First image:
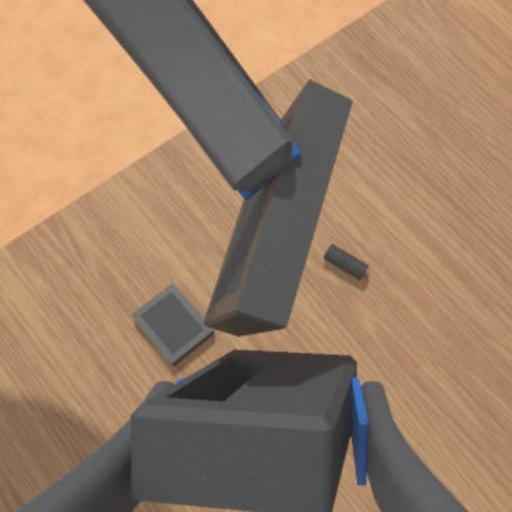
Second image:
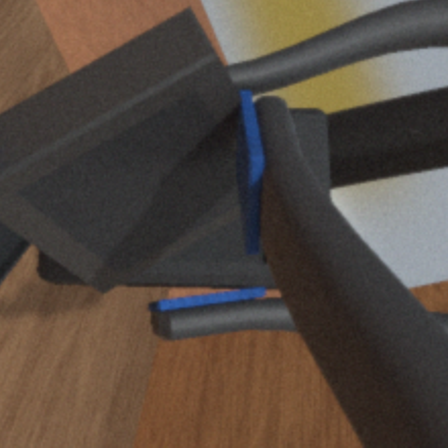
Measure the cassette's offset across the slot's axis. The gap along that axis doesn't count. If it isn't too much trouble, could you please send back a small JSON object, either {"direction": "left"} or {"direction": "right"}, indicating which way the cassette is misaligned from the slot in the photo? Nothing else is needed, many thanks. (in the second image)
{"direction": "left"}

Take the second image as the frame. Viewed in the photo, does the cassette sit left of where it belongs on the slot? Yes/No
Yes

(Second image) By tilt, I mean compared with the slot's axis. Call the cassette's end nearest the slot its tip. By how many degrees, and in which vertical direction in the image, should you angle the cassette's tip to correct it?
12.0° up

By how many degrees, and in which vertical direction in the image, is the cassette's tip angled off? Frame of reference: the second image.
12.0° down

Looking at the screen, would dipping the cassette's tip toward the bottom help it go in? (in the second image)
No

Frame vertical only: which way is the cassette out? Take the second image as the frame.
Toward the top

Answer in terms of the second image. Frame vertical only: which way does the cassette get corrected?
Toward the bottom

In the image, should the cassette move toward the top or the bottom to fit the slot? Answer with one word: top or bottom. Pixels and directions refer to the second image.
bottom

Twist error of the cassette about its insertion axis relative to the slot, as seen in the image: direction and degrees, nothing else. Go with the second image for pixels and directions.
counterclockwise 26.9°

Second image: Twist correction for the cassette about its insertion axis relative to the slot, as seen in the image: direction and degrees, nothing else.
clockwise 26.9°

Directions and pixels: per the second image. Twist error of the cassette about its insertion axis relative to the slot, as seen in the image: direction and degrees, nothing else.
counterclockwise 26.9°

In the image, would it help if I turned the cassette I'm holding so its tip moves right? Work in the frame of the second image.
No

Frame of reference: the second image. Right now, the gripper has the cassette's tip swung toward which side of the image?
Right

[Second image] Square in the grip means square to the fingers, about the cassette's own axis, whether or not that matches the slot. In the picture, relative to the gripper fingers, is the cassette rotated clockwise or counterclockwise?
It's rotated counterclockwise.

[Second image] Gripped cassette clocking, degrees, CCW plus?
+24.9°

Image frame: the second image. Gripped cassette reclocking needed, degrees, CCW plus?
-24.9°
